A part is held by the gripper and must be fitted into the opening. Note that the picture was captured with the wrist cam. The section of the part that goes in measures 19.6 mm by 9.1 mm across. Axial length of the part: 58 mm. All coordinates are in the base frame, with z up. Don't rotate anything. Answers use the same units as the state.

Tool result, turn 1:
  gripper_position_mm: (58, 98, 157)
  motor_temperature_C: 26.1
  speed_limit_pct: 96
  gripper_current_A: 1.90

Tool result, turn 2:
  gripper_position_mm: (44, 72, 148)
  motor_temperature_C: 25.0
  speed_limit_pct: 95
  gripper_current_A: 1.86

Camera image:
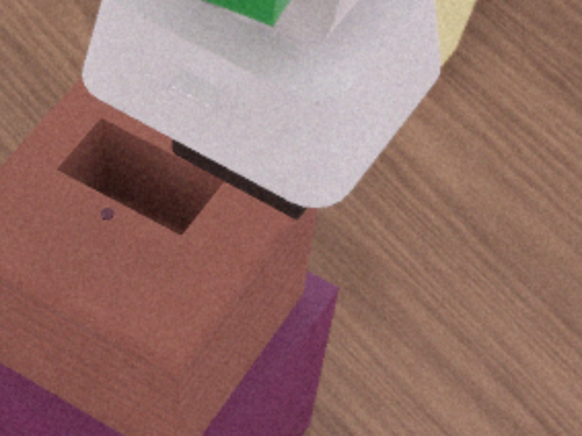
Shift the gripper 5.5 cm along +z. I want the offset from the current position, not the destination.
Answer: (0, 0, 55)

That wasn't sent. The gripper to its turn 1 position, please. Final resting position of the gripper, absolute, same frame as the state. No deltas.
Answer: (58, 98, 157)

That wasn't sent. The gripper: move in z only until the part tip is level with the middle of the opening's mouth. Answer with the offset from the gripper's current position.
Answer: (0, 0, -19)
